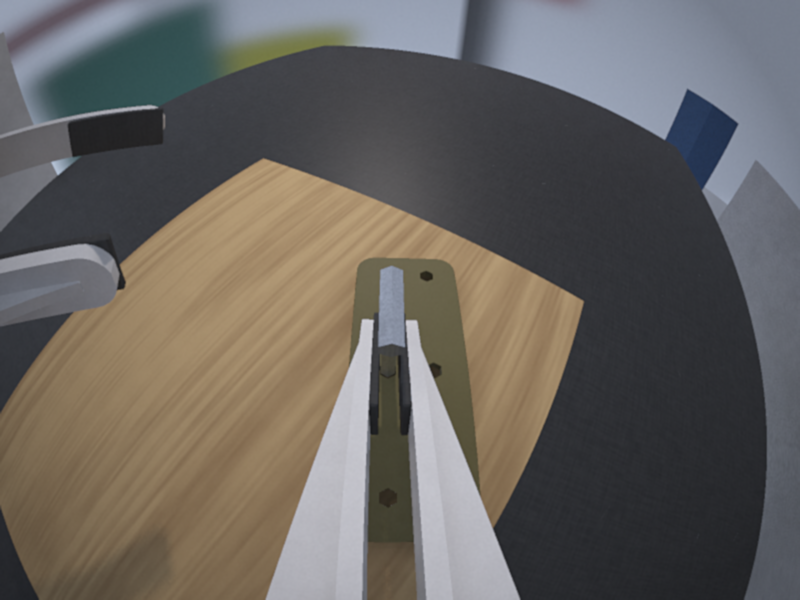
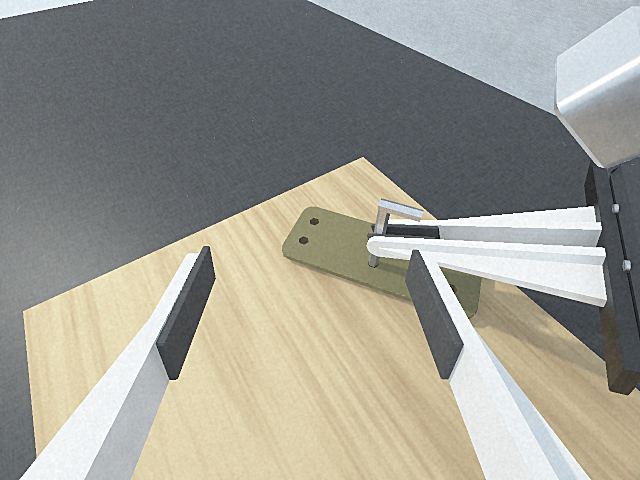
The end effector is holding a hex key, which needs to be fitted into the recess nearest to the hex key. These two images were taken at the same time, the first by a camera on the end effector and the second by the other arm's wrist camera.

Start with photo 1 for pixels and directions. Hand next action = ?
It's lined up and straight, so push it straight in.

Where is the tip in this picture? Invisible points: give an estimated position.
[387, 369]

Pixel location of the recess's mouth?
[387, 370]

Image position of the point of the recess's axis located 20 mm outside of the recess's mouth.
[388, 349]

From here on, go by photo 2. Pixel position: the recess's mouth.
[373, 263]

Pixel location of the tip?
[373, 263]

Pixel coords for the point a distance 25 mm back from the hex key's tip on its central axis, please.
[377, 241]

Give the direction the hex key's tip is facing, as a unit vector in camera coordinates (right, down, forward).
[0.01, 0.61, 0.79]

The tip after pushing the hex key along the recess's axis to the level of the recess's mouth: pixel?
[373, 263]

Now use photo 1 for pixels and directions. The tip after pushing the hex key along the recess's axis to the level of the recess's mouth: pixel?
[387, 370]
